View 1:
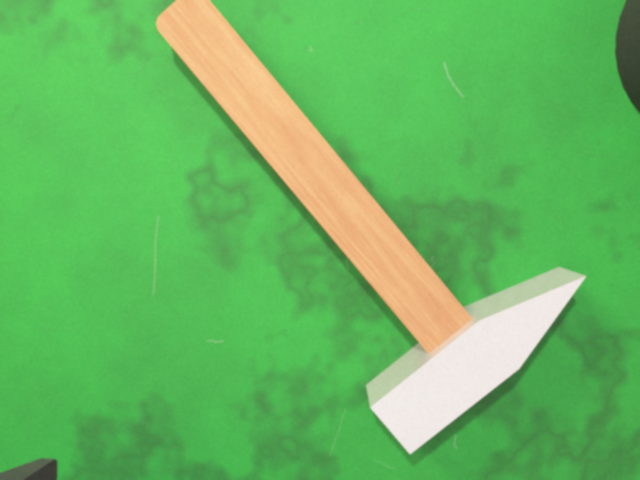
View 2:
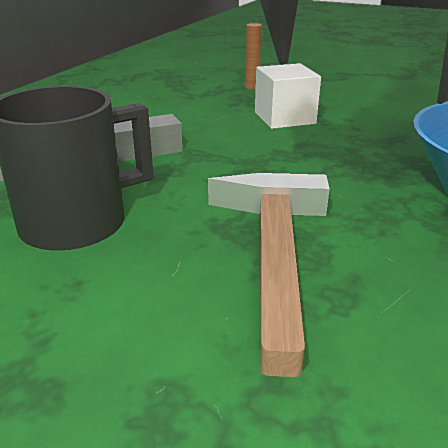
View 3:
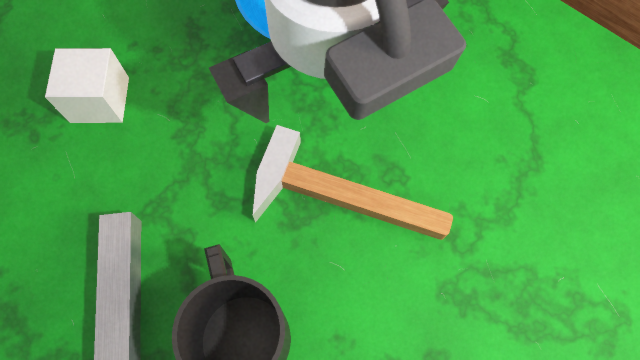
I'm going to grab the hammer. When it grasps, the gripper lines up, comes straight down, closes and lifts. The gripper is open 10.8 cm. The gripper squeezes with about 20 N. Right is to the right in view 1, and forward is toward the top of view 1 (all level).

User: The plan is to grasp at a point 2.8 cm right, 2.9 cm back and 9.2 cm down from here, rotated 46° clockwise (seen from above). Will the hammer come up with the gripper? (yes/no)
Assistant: yes
